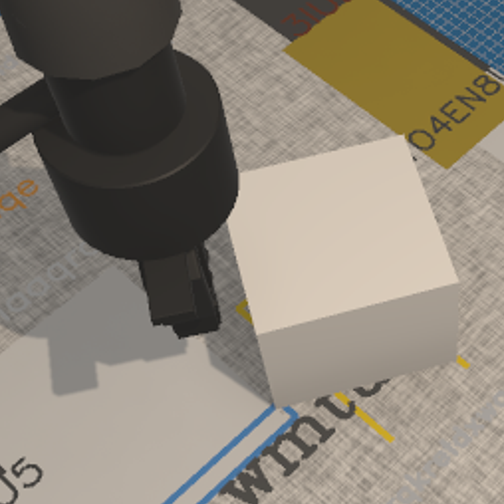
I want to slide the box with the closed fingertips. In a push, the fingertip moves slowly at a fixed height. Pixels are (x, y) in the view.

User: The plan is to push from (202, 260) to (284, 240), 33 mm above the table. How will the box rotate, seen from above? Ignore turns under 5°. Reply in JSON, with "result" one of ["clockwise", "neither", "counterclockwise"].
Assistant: {"result": "clockwise"}
